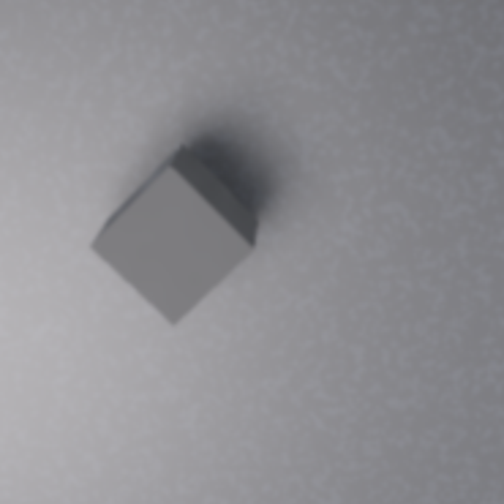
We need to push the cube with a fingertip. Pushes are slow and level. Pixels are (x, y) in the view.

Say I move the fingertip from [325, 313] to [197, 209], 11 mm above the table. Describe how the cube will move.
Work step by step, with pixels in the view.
In the view, it goes mostly left.
The center of mass is at [177, 233]. Projected to the push's height, it's at [179, 229].
The push's line passes above the center of mass.
Pushing left, above the center of mass, turns it counterclockwise.
Answer: It slides, and turns counterclockwise by about 45° (seen from above).
